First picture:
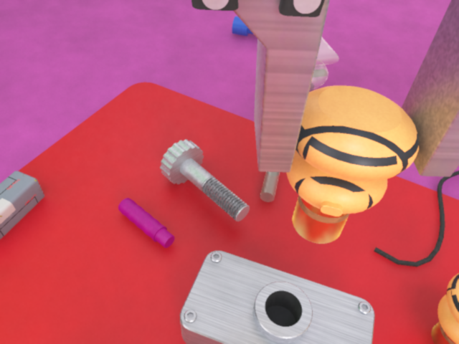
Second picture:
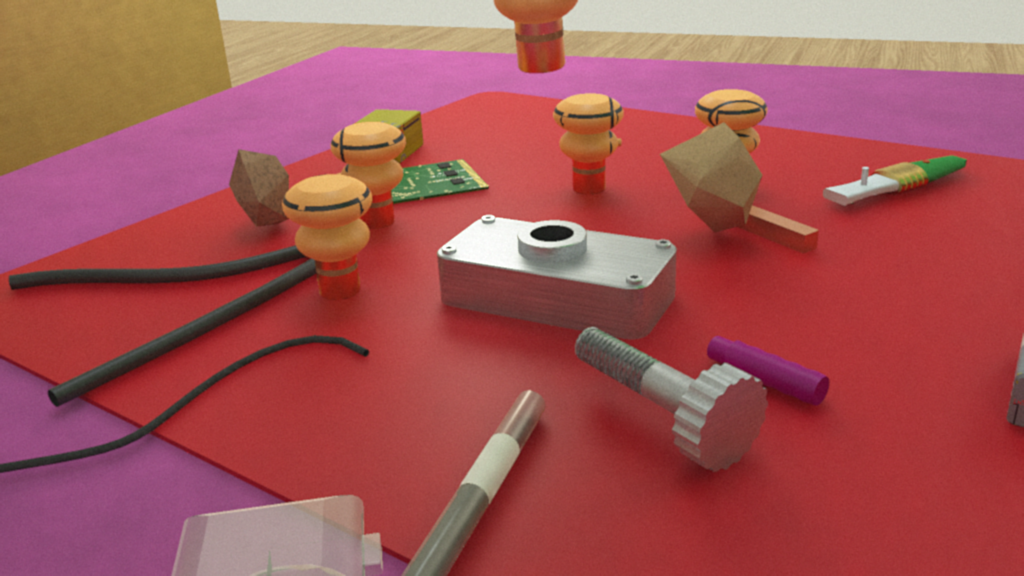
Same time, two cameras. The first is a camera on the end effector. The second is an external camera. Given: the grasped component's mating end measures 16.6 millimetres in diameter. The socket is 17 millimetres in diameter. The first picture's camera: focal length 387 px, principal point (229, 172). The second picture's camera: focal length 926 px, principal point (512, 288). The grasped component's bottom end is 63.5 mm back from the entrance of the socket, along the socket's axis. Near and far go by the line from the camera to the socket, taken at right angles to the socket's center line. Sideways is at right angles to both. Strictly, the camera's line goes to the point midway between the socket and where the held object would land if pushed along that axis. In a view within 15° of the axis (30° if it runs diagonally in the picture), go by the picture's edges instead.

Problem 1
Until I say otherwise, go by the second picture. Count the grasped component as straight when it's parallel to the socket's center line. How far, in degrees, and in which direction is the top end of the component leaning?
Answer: 2° to the left
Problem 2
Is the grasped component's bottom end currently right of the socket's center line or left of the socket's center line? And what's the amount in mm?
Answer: 1.7 mm left
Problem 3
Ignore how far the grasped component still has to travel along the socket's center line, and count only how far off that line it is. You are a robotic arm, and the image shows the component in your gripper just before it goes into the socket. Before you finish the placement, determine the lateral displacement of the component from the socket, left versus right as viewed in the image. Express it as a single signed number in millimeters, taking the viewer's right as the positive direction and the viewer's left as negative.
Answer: -1.7 mm
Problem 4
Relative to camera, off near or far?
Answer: Near
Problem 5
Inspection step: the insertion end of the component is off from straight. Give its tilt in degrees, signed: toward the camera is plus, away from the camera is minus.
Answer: -4°
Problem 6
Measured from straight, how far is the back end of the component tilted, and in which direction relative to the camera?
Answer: 4°, toward the camera
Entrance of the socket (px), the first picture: (283, 308)
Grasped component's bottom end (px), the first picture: (316, 224)
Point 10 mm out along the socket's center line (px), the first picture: (286, 298)
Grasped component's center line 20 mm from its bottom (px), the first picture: (332, 181)
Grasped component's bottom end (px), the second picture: (541, 66)
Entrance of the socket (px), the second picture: (551, 233)
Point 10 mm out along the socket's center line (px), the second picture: (551, 208)
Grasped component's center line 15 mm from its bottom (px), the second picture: (538, 23)
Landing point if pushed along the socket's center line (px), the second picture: (547, 234)
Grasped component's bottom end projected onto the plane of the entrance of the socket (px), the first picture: (286, 306)
